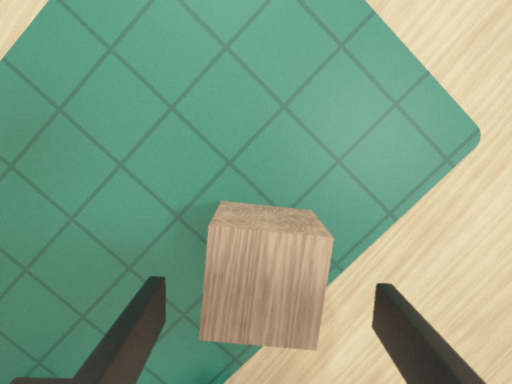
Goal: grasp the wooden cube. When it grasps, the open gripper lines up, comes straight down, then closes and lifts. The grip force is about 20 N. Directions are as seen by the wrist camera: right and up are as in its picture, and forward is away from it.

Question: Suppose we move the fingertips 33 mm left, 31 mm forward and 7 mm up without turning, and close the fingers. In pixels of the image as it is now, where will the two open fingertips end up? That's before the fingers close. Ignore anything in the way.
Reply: [123, 268] and [294, 273]

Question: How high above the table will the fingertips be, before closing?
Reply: 37 mm

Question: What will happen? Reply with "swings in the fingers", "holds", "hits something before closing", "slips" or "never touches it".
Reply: hits something before closing

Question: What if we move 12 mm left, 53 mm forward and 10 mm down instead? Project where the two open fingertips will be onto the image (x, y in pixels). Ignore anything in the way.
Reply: [171, 285] and [323, 290]

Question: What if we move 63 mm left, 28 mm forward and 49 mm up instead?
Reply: [66, 192] and [240, 198]

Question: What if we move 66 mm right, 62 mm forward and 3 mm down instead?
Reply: [293, 271] and [437, 275]

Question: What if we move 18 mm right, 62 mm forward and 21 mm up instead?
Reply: [220, 234] and [365, 239]

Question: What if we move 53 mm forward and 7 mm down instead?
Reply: [190, 282] and [342, 286]

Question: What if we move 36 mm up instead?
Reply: [167, 220] and [372, 227]
